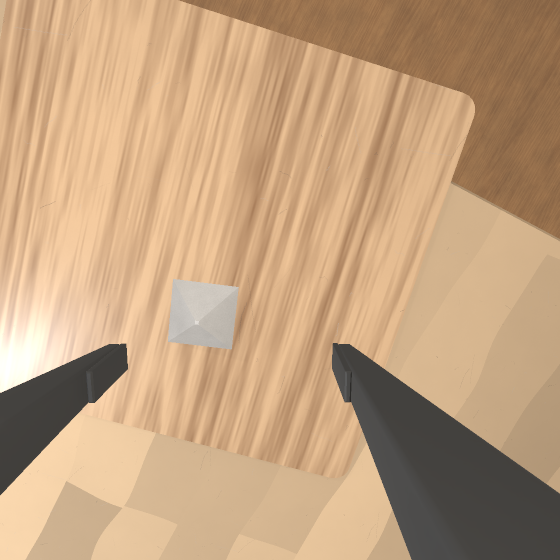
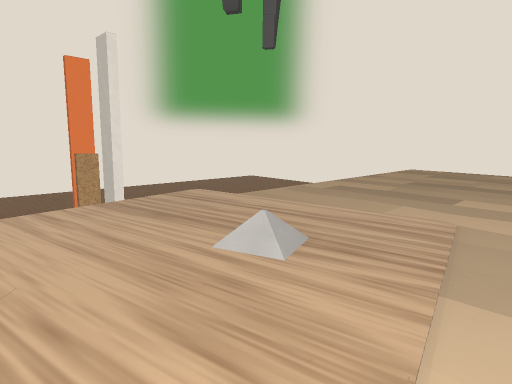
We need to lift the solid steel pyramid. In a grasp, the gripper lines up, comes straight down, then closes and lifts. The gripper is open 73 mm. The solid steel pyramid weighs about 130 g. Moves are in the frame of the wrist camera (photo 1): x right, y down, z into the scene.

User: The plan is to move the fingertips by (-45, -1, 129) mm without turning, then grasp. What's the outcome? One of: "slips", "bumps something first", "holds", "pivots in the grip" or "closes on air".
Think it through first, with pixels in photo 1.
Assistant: Open fingertips: (138, 317) and (242, 317)
Their height above the table: 12 mm
Way in: clear.
The fingers overlap it by 10 mm from their tips.
They meet a corner or a slope.
That's too steep for friction to hold.
Answer: slips

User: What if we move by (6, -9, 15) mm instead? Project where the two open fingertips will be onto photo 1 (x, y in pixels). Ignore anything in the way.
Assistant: (157, 326) and (341, 326)

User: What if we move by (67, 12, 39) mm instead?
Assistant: (307, 364) and (464, 363)

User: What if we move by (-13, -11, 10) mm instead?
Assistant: (104, 321) and (294, 321)

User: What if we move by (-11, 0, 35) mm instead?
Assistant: (135, 340) and (296, 340)

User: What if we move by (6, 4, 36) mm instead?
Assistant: (174, 348) and (335, 348)

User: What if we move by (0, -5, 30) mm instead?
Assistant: (155, 329) and (322, 329)

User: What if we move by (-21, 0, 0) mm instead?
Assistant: (68, 356) and (272, 355)

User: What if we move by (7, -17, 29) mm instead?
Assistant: (170, 302) and (337, 302)
